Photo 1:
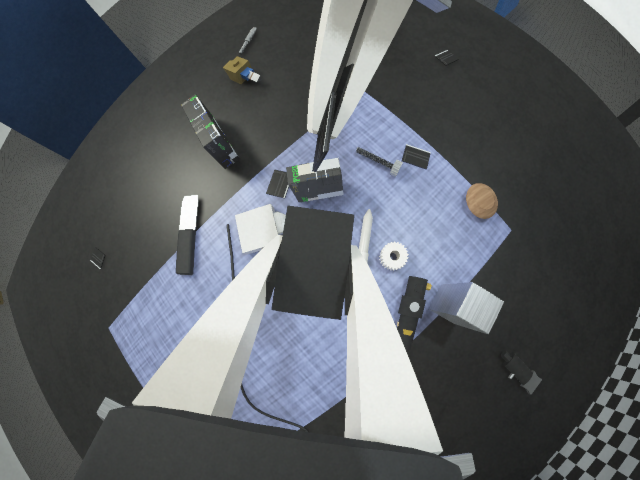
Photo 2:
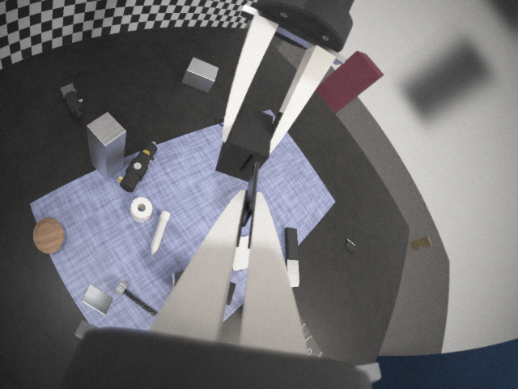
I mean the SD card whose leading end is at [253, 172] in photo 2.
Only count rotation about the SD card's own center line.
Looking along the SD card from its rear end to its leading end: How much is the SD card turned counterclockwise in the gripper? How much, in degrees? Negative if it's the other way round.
-8
